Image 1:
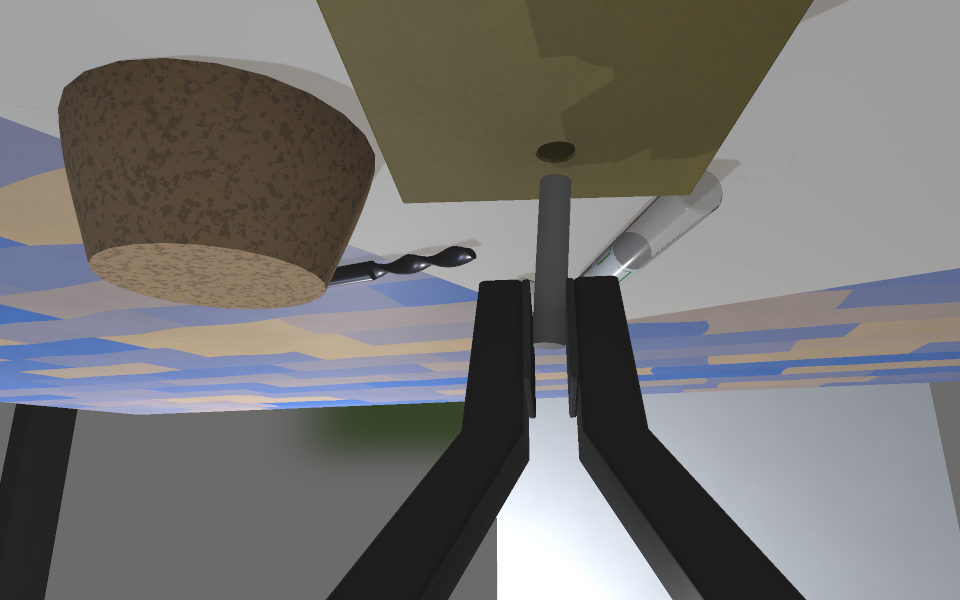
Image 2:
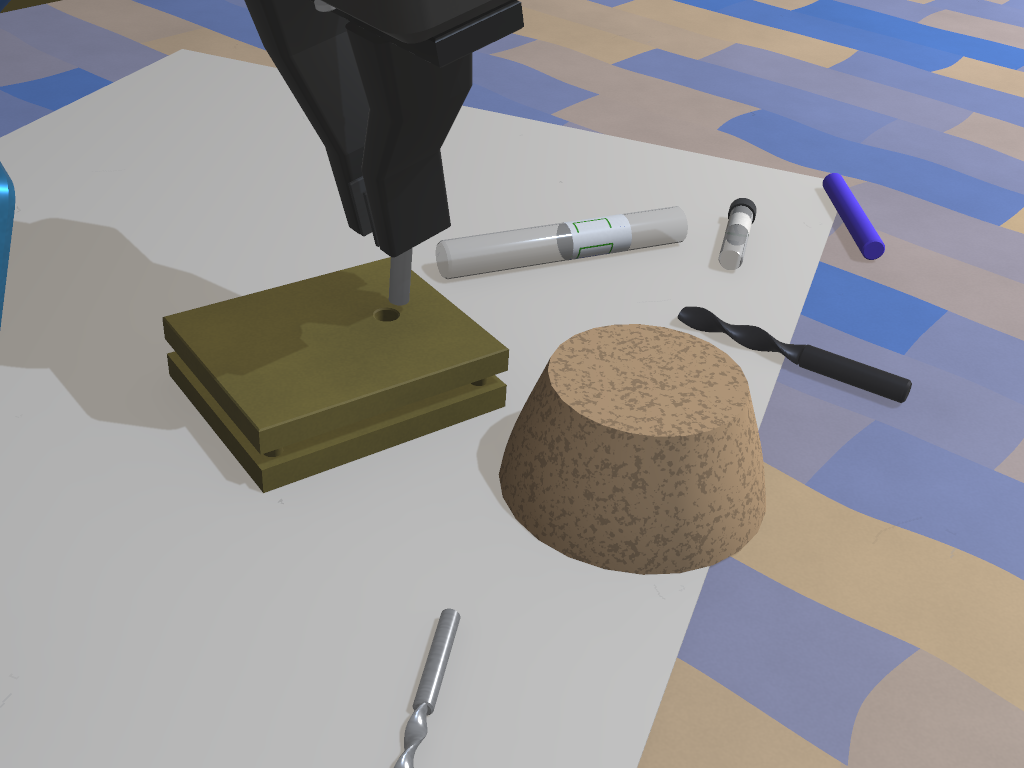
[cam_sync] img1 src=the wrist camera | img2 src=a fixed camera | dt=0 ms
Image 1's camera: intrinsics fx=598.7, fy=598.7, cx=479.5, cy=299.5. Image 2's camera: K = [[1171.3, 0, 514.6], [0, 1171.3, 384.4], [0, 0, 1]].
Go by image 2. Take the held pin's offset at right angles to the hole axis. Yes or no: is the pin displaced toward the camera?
No
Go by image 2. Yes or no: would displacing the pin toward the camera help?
Yes
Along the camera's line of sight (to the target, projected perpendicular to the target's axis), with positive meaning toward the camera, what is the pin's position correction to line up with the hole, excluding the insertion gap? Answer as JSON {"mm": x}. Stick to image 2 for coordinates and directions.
{"mm": 1.9}
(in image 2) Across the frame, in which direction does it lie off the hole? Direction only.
right
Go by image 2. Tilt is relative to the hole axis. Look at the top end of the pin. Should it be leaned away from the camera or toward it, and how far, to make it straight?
Away from the camera, 3.8 degrees
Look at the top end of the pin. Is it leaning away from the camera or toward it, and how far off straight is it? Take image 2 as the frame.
Toward the camera, 3.8 degrees
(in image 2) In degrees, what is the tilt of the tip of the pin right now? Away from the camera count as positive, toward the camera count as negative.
+3.8°
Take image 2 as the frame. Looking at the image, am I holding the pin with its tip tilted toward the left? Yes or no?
Yes
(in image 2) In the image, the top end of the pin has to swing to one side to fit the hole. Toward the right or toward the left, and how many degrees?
Toward the left, 2.4°
